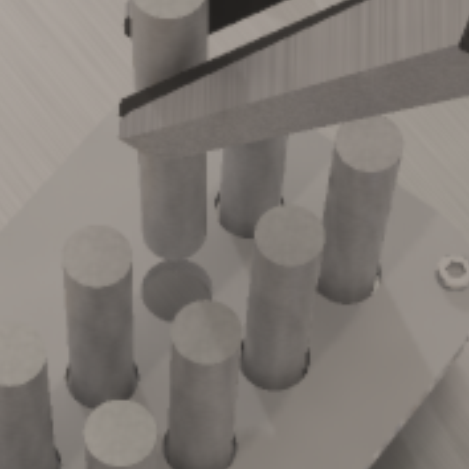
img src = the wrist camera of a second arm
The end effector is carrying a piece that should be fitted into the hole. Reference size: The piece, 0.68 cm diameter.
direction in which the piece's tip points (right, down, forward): [0.00, 0.34, 0.94]
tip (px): x=174, y=231

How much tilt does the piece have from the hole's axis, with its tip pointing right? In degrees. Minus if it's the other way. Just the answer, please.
+1

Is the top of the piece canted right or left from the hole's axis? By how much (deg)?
left, 1°

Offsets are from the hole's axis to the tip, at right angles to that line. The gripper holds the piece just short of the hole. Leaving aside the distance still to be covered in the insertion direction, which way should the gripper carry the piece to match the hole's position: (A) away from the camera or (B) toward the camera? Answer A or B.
B

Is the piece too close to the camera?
No.
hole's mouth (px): x=177, y=290
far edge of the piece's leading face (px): x=175, y=202
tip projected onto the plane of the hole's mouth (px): x=173, y=275
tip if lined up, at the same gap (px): x=178, y=246

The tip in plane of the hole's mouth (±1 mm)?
no
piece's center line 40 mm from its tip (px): x=169, y=34
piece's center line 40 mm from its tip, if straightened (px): x=180, y=10

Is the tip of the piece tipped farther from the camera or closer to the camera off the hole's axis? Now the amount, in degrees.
farther, 4°

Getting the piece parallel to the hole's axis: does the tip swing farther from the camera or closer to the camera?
closer
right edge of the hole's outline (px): x=213, y=291

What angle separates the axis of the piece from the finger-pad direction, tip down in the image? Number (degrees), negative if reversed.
-4
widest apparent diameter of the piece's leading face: 64 px
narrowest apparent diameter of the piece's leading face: 58 px
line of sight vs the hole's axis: 27°
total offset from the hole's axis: 1.8 mm
